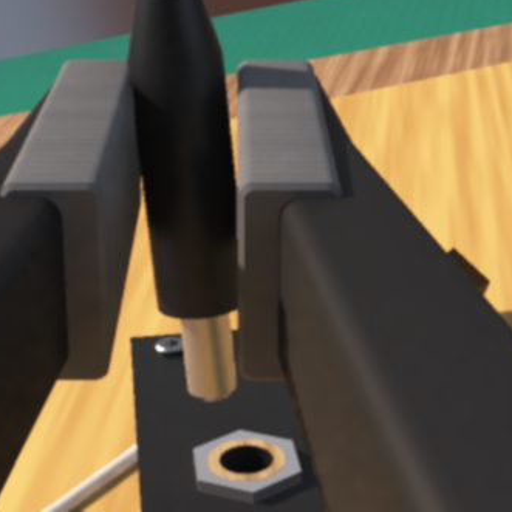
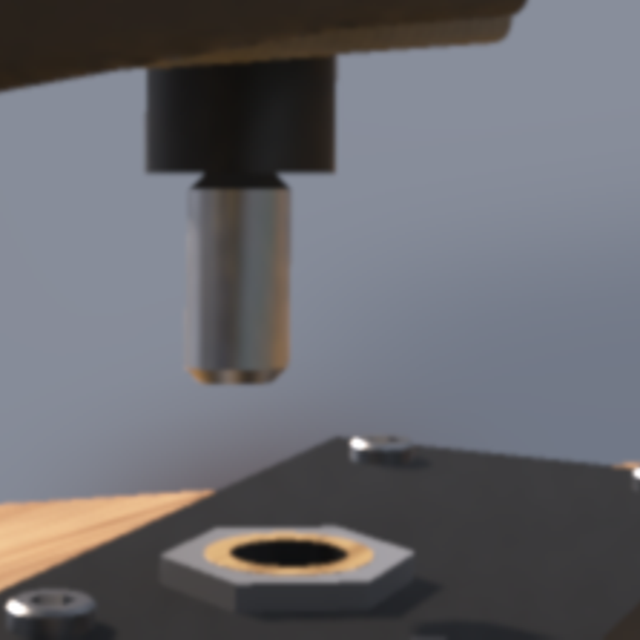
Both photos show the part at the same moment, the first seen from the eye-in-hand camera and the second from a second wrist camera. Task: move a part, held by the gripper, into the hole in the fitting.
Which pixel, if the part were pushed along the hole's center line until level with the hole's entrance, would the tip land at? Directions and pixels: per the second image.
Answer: (228, 546)

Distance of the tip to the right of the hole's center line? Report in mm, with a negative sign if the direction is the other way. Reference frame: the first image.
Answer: -3.5

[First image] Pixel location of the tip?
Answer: (213, 393)

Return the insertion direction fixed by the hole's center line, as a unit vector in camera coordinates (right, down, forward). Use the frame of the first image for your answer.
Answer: [0.03, 0.96, 0.29]

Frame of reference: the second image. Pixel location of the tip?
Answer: (236, 381)

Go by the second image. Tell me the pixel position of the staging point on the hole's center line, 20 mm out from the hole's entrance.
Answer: (307, 174)

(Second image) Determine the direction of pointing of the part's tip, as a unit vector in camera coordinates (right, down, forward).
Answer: [0.00, 1.00, -0.09]

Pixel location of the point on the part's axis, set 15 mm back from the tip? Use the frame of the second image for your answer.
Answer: (241, 99)

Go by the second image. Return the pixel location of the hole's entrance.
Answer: (289, 553)

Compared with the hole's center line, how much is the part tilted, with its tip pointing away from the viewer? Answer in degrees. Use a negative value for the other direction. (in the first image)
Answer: -3

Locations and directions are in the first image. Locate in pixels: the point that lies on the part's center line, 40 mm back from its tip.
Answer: (173, 42)

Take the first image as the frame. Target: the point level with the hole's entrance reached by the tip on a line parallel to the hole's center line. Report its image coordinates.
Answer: (216, 462)

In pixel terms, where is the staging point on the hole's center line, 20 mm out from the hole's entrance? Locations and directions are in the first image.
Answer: (241, 299)

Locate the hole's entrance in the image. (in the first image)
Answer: (246, 459)

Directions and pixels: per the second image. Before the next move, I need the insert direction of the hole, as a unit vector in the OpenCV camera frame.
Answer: [-0.05, 1.00, -0.01]
